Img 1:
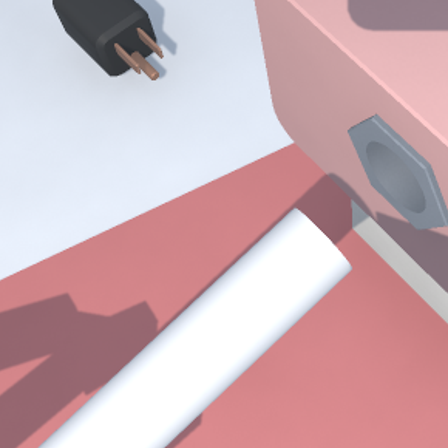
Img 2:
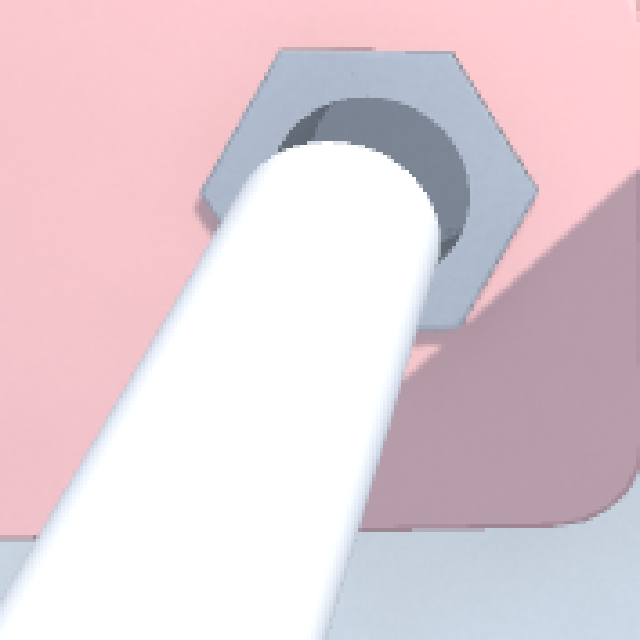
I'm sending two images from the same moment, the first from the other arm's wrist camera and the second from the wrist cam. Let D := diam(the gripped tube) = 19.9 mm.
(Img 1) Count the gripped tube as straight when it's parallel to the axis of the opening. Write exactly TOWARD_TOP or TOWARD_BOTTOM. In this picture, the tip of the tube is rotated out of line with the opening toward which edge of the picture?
TOWARD_TOP
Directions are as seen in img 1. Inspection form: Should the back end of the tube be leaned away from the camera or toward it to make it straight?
The back end should be leaned 10° toward the camera.
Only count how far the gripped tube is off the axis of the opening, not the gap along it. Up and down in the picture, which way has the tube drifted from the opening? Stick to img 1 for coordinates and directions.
Down
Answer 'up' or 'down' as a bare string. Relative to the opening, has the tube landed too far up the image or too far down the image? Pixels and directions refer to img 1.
down
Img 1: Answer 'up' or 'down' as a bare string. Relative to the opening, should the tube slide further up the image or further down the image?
up
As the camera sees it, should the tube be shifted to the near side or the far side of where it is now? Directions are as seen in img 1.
the near side
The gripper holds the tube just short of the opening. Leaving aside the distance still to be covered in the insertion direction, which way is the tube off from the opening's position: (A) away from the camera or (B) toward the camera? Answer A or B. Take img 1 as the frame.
A
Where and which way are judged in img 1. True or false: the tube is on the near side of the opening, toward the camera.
False
